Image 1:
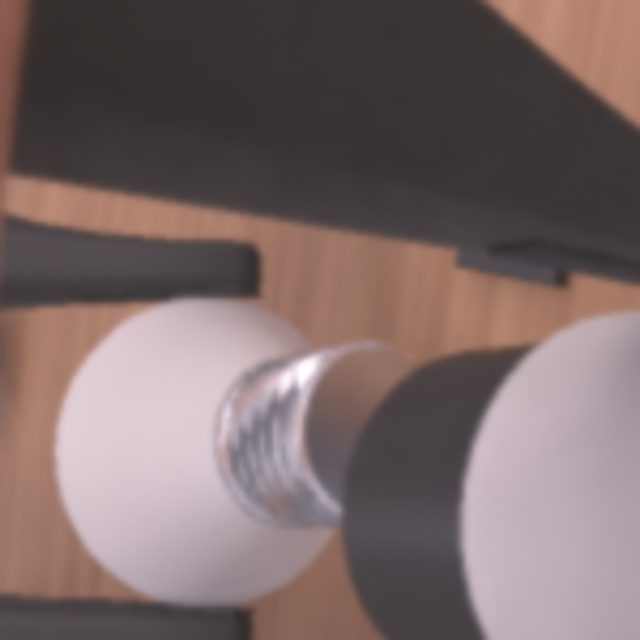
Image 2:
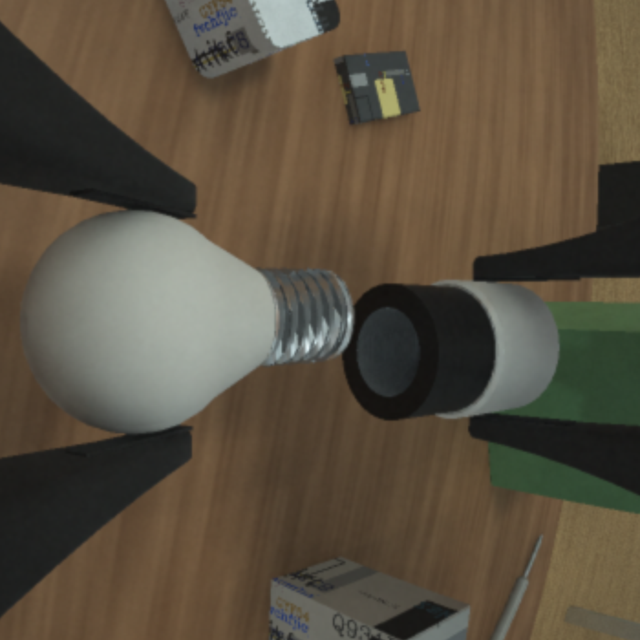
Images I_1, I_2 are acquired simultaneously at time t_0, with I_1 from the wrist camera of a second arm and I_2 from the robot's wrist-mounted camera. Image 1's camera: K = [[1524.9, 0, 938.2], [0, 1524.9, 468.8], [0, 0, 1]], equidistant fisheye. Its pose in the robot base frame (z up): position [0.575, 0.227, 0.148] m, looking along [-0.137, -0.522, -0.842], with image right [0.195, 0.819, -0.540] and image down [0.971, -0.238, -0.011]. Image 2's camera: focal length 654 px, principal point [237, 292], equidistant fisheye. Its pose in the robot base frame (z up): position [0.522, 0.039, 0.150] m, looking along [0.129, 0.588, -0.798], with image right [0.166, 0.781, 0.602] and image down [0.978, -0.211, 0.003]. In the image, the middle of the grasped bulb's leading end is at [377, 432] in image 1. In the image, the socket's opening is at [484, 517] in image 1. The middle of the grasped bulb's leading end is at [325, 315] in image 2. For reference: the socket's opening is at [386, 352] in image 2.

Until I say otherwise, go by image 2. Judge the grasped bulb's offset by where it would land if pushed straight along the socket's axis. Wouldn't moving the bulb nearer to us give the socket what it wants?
No

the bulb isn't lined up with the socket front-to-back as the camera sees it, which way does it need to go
back, away from the camera

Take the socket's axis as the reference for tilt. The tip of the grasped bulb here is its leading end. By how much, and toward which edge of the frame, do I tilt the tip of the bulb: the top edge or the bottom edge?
2.2° toward the bottom edge

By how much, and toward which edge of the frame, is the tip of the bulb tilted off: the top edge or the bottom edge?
2.2° toward the top edge

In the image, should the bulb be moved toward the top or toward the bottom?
Bottom
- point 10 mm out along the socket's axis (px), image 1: [418, 514]
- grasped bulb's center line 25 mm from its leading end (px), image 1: [254, 446]
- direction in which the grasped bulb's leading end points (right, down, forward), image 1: [0.79, -0.04, -0.61]
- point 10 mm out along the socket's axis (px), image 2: [349, 353]
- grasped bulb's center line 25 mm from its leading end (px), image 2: [203, 319]
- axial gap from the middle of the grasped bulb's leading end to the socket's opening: 16.4 mm
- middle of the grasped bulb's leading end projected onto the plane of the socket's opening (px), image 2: [389, 315]
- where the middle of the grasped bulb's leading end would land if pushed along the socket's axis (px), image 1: [480, 428]
